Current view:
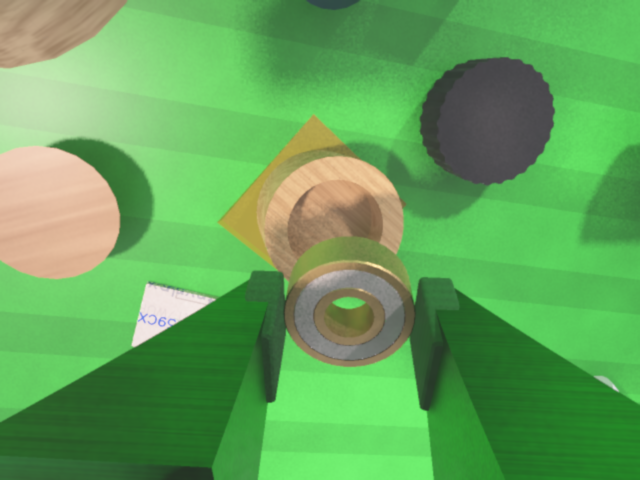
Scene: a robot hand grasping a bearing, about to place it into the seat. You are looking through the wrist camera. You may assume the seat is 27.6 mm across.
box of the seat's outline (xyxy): [287, 179, 382, 275]
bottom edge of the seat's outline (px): [335, 275]
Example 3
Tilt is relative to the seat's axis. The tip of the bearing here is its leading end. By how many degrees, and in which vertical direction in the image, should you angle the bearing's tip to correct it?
12.9° down
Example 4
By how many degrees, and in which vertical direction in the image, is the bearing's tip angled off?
12.9° up
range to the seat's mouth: 13.2 cm
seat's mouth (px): [336, 228]
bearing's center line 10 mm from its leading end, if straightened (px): [362, 307]
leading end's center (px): [348, 289]
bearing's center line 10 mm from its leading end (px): [349, 317]
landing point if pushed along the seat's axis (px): [319, 252]
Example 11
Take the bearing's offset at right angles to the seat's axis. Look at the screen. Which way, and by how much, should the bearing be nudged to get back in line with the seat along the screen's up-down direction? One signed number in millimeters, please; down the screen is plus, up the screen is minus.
-6 mm
